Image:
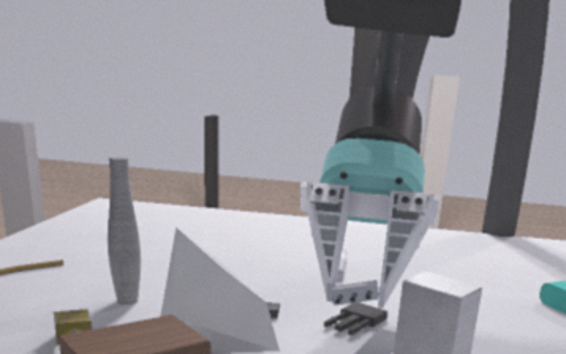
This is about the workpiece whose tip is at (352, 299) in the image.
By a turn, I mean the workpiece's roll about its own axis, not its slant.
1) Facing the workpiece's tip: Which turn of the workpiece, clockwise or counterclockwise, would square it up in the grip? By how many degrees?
Clockwise, 14 deg
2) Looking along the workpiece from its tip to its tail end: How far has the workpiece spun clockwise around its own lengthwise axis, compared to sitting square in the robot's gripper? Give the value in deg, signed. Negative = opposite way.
-14
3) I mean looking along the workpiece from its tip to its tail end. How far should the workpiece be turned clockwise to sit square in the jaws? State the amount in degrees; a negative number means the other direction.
14
